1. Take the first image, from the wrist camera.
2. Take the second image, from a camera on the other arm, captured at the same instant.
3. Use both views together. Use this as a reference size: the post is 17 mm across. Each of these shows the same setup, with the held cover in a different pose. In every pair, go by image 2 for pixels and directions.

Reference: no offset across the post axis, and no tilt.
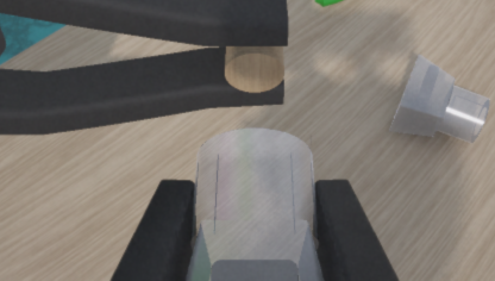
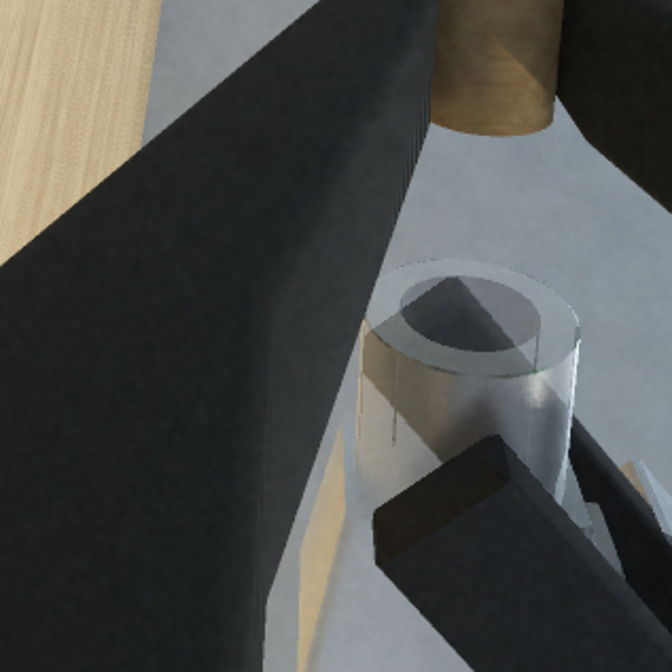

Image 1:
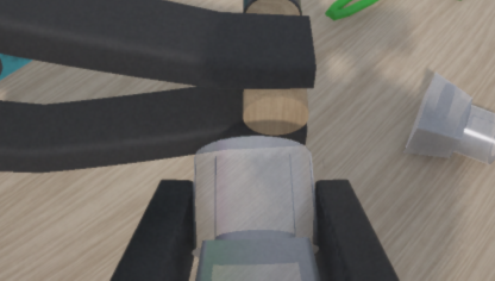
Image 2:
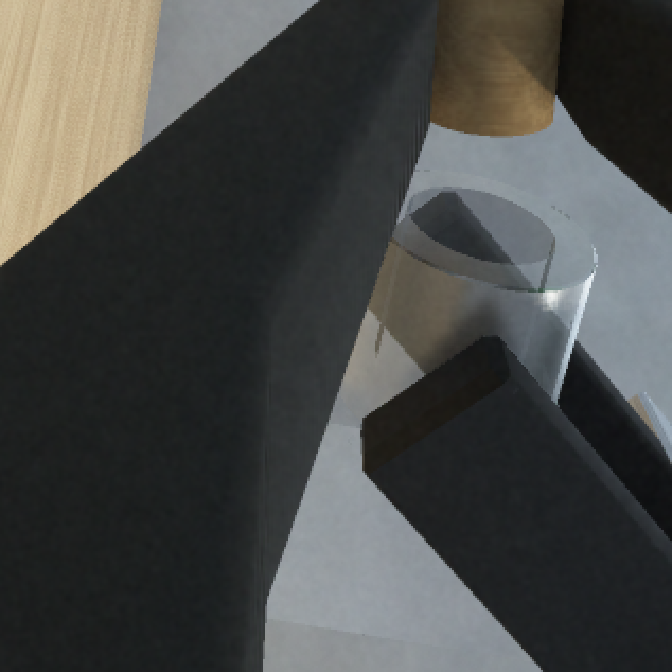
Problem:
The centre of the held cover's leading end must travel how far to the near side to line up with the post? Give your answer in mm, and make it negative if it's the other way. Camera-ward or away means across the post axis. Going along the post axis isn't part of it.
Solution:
-6.0

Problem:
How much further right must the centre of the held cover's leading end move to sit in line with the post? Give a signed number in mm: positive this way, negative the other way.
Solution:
-0.6

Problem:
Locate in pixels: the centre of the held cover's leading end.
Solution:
[481, 223]

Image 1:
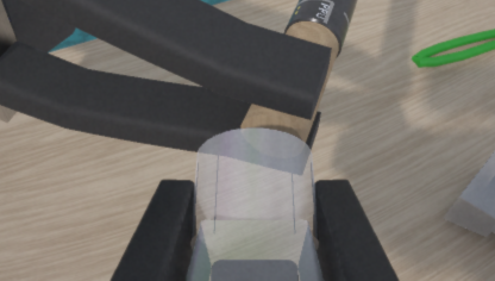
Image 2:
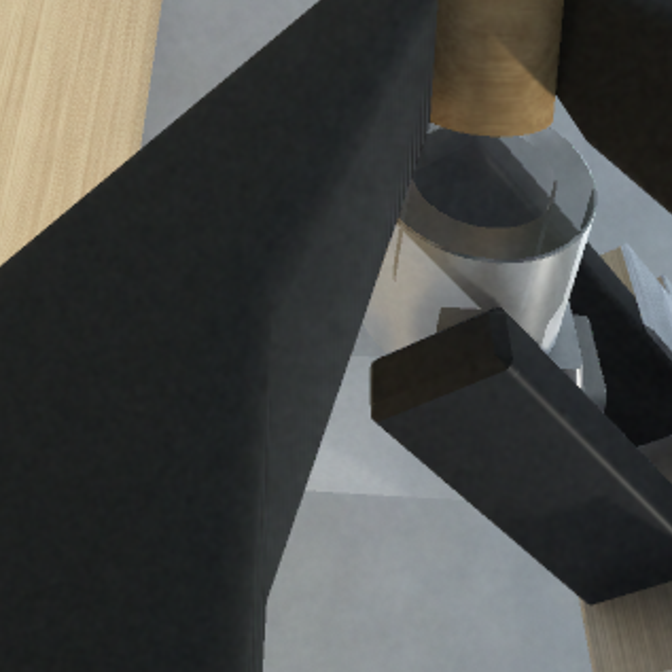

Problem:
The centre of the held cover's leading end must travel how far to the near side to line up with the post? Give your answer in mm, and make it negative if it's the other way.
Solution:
-1.8

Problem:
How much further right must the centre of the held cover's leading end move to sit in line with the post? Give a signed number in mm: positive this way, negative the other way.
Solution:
-0.4

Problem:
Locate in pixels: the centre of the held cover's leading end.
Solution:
[482, 172]
